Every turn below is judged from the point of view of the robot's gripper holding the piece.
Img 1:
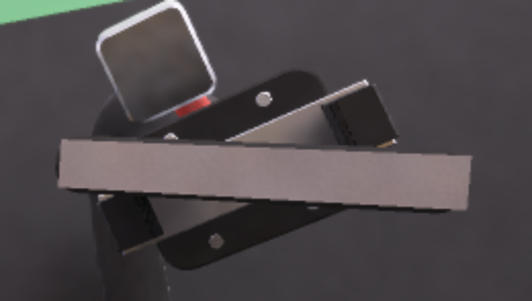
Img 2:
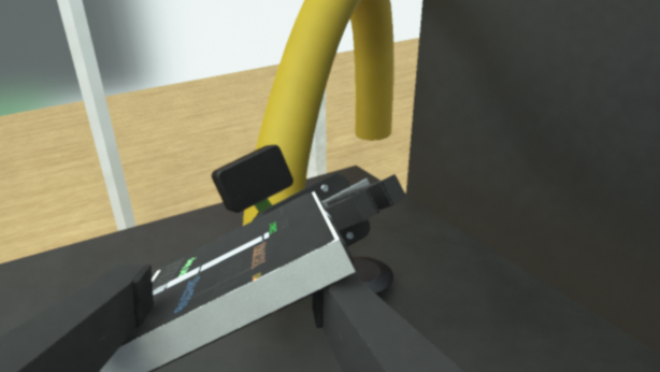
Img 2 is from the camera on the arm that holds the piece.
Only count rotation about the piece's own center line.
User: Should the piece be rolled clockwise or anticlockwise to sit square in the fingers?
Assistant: clockwise
